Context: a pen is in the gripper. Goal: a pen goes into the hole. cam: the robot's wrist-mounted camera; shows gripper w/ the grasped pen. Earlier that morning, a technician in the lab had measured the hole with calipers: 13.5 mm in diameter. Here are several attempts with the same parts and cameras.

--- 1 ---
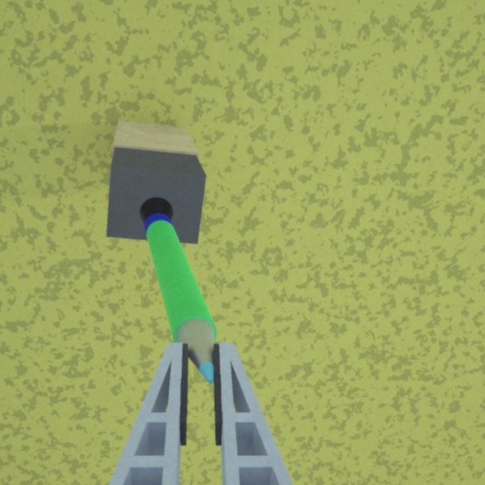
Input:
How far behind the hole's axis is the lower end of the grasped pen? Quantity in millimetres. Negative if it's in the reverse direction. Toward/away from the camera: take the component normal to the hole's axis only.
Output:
2.0
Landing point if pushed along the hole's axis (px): (157, 217)

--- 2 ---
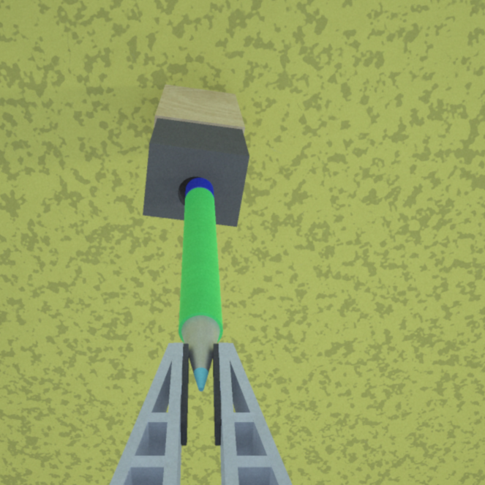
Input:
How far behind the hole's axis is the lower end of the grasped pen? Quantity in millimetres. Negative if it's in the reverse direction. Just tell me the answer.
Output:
-2.2
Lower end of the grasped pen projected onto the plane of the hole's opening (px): (199, 188)
